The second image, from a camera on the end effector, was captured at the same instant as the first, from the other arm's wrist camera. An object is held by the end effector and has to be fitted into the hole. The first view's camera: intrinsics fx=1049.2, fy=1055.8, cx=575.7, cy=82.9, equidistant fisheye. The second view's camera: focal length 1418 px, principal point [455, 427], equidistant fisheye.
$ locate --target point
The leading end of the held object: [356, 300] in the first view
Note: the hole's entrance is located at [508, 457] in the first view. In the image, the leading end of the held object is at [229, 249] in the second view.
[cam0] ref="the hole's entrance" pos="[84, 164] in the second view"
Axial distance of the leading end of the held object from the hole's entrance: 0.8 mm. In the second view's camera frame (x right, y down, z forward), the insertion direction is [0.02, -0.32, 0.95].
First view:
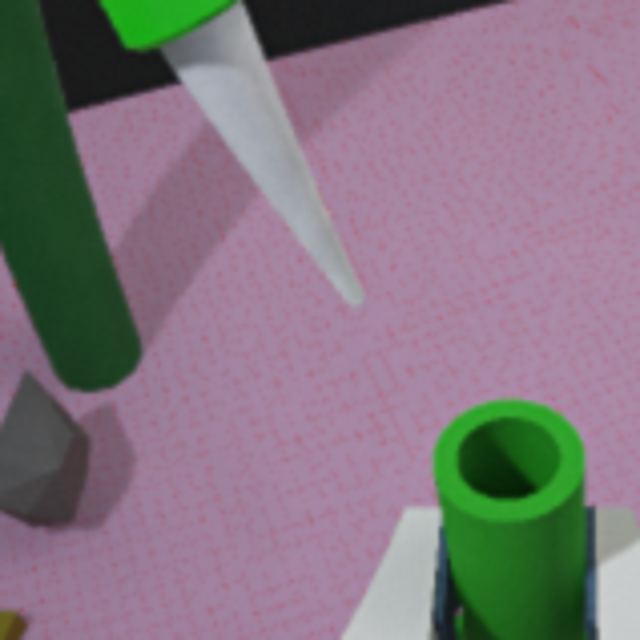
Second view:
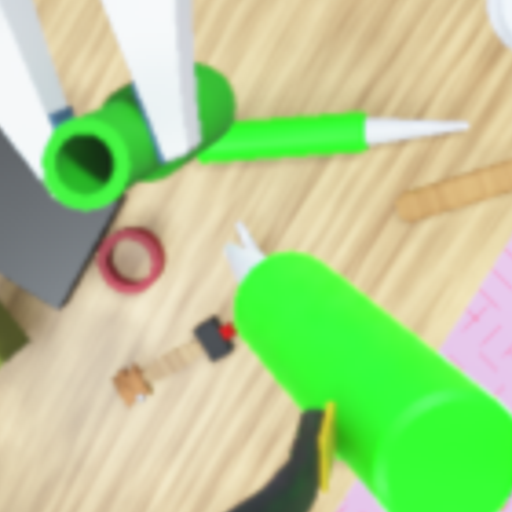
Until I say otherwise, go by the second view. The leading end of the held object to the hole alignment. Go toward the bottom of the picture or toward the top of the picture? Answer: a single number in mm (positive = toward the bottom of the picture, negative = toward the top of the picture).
-16.6
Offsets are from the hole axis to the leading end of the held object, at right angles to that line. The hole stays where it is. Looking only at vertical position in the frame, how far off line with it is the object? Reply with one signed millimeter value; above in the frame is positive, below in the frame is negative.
-16.6 mm
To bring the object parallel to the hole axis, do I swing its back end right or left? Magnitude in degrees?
22° left
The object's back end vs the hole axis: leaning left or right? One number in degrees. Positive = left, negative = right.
-22
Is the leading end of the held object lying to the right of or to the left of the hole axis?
right
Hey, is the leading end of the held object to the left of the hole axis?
no
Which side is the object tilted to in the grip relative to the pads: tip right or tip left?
left
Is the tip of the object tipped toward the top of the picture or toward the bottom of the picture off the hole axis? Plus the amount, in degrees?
1° up
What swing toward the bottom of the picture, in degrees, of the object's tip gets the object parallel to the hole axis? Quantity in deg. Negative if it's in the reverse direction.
+1
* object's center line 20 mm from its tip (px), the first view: [284, 177]
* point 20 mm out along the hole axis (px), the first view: [497, 339]
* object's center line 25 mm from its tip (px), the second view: [260, 279]
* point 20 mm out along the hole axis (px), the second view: [53, 181]
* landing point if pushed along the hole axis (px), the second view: [230, 248]
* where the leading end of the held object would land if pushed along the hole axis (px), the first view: [357, 304]
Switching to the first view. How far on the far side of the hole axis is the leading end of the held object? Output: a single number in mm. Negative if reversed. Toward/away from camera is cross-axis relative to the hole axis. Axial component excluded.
+28.3
